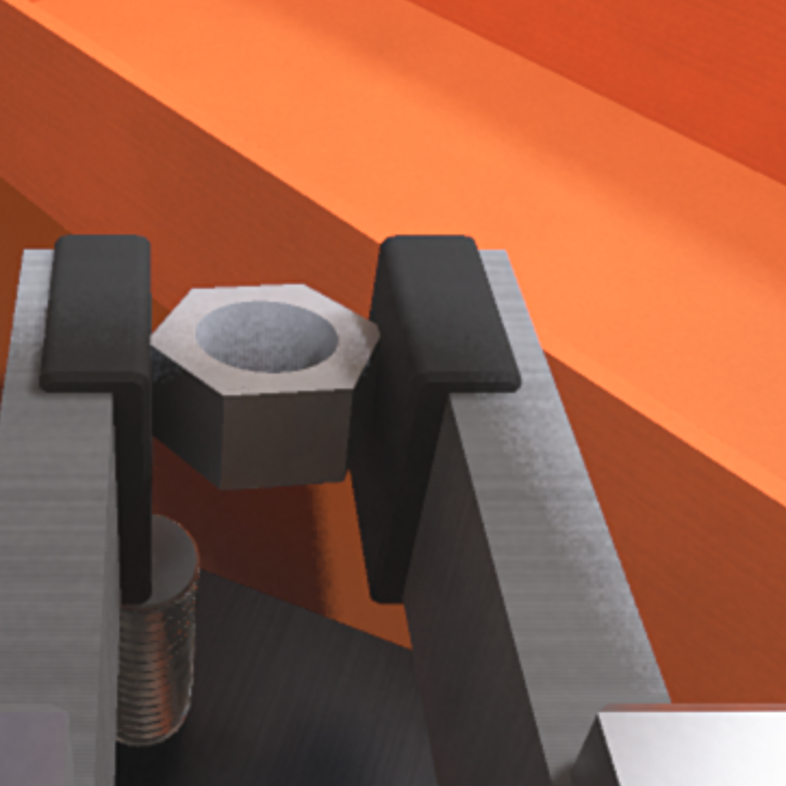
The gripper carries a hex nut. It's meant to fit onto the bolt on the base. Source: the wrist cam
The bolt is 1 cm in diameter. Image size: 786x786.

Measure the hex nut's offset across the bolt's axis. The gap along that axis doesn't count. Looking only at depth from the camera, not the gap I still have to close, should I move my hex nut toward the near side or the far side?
Toward the near side.
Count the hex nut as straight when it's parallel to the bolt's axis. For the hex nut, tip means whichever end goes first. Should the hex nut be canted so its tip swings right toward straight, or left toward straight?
Left
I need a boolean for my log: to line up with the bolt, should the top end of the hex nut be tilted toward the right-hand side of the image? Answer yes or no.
yes
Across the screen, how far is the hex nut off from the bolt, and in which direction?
8.9 mm to the right
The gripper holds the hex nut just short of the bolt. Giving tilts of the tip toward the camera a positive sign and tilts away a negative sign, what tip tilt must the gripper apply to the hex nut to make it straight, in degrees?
-14.8°
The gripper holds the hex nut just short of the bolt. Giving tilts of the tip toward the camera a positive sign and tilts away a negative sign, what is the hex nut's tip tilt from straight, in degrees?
+14.8°
